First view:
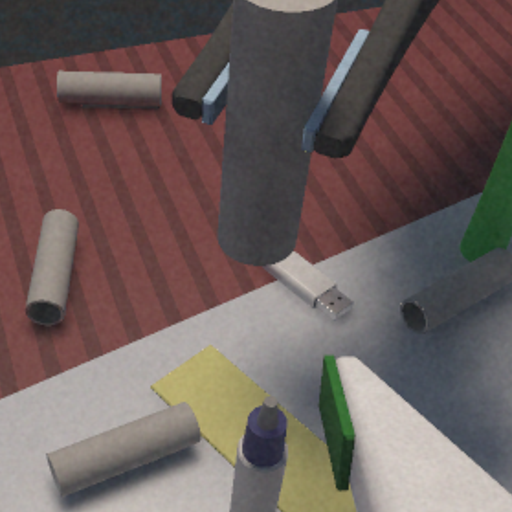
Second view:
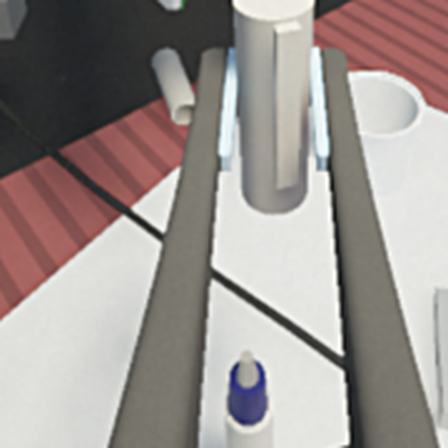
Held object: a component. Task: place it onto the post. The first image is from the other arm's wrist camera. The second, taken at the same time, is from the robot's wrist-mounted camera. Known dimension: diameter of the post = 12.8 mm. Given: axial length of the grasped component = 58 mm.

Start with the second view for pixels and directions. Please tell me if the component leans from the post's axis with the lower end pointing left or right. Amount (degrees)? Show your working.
Lower end at [274, 189]
50 mm back along its center line: [273, 27]
If it were straight, that would be at [274, 28]
The difference has a component of 1.2 px left
At about 4.47 px/mm, that's 1.2 / 4.47 = 0.3 mm
Its top leans asin(0.3 / 50) = 0° that way
So: 0°

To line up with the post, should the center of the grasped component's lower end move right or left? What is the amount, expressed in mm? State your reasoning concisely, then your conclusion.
Lower end at [274, 189], post at [246, 356]
Gap along the axis ≈ 63.2 mm
Pushed straight on, it lands at [274, 341]
Its miss has a component of 27.7 px right
Scale that way ≈ 3.37 px/mm
Offset = 27.7 / 3.37 = 8.2 mm
So: Left, 8.2 mm

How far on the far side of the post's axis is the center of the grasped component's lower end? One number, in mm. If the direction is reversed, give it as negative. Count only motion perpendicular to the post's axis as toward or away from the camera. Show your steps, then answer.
The second view: lower end at [274, 189], post at [246, 356]
The first view: lower end at [256, 238], post at [270, 401]
Let g be the gap along the axis, d the offset away from the second view's camera, and s the offset to the right in the second view
s ≈ 8.2 mm
In the second view it looks 36.6 mm out along the axis: 0.53 g + 0.85 d - 0.03 s = 36.6
In the first view it looks 34.8 mm out along the axis: 0.58 g - 0.8 d + 0.15 s = 34.8
Solving: g = 63.3 mm, d = 3.9 mm
So: 3.9

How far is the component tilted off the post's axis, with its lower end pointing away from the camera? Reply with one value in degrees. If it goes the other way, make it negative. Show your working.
If it were straight, the component would be seen about 43° from end-on
It's seen about 43° from end-on
Its top leans 43 - 43 = 0°
So: 0
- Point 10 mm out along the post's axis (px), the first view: [274, 380]
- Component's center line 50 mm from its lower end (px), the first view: [281, 28]
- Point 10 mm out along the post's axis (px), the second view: [246, 334]
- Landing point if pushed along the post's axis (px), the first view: [238, 403]
